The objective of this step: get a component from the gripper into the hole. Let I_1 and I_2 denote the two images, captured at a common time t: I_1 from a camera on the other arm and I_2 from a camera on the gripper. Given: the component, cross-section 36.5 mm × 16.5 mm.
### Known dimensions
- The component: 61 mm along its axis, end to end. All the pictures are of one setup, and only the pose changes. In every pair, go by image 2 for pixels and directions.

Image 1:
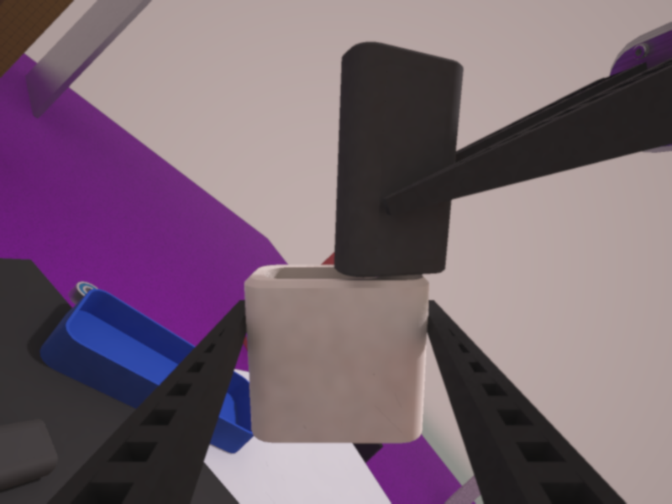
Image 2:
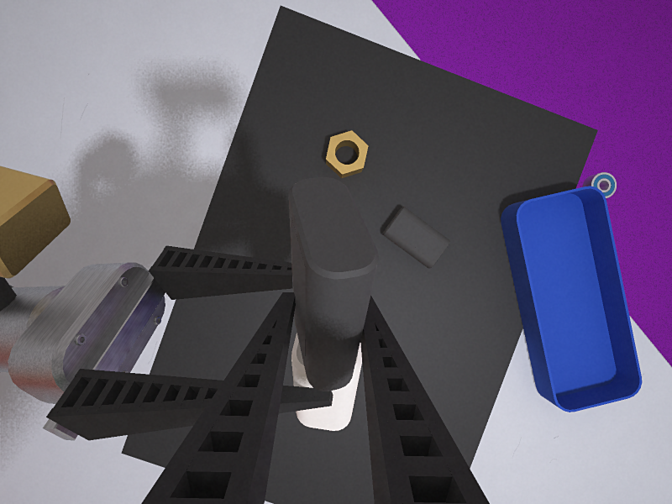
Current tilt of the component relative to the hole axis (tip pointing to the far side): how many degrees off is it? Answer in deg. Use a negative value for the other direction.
+2
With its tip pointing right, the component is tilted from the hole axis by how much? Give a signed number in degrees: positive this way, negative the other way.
-1
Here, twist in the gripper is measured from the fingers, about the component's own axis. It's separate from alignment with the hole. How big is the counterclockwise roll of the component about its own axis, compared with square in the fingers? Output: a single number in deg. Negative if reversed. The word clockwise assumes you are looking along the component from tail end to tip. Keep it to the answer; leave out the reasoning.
+16
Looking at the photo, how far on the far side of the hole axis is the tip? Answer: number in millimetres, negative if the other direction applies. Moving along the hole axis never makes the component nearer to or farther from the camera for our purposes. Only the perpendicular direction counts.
-20.9
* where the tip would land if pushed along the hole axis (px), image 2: [322, 345]

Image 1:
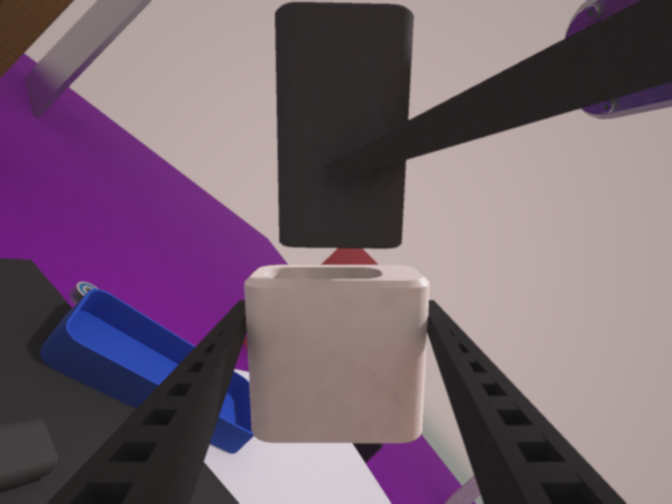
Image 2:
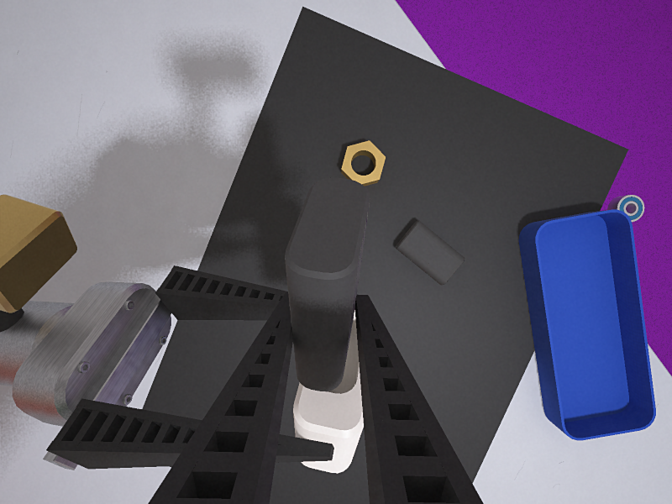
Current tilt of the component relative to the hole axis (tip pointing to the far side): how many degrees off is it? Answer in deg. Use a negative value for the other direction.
+1
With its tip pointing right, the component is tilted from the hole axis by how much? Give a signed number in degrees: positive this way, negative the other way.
+1
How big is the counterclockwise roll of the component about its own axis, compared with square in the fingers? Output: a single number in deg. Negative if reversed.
-10
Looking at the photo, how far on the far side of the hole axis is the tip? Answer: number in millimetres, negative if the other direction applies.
-4.7
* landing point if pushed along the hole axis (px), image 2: [325, 356]
